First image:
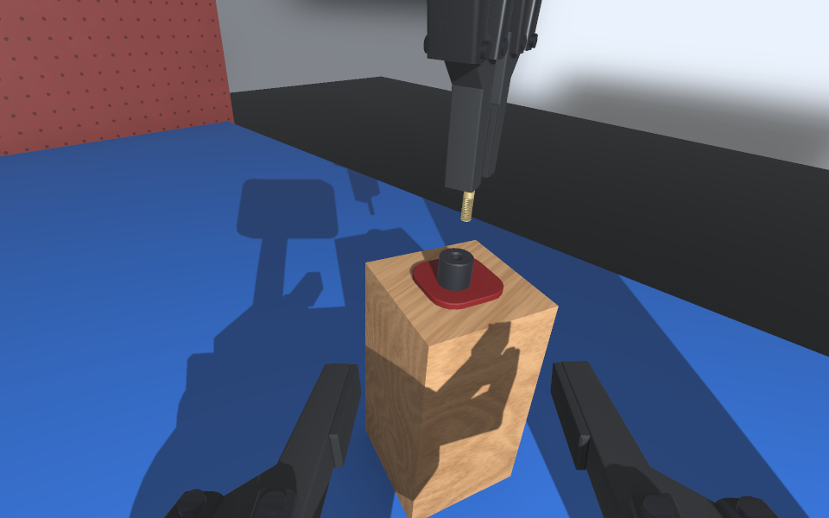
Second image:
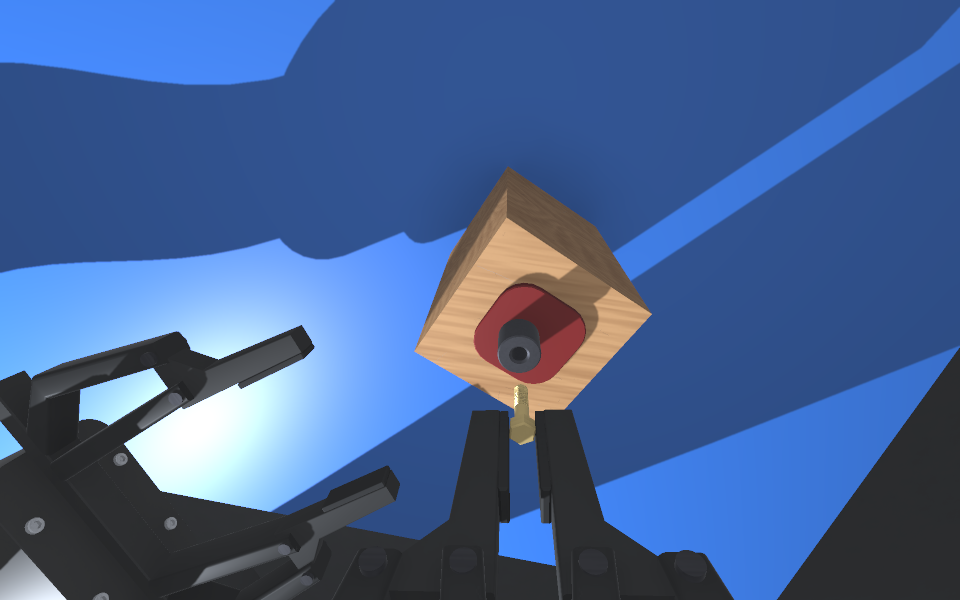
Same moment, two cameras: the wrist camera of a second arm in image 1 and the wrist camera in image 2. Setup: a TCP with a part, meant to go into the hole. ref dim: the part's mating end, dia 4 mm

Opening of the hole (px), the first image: (456, 256)
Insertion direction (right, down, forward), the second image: [0.06, -0.41, 0.91]
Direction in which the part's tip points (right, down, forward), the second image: [0.06, -0.41, 0.91]
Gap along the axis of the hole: 16.3 mm
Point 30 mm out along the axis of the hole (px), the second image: (521, 415)
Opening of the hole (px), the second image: (519, 355)
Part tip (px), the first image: (465, 219)
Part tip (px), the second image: (520, 389)
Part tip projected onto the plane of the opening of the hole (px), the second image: (519, 359)
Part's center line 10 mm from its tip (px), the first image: (468, 194)

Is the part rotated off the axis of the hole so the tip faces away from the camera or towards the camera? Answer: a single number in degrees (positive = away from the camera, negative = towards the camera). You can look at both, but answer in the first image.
0
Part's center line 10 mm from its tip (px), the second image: (521, 411)
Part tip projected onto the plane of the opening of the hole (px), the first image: (460, 257)
